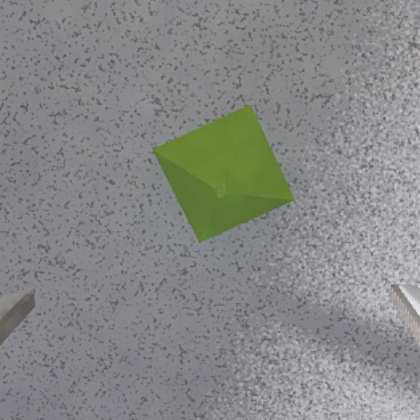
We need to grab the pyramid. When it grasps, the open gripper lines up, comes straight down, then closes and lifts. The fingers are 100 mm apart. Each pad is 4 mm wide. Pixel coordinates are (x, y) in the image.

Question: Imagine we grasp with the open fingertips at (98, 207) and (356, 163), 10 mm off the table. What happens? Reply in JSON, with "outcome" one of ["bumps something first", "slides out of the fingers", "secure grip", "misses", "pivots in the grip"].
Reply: {"outcome": "slides out of the fingers"}
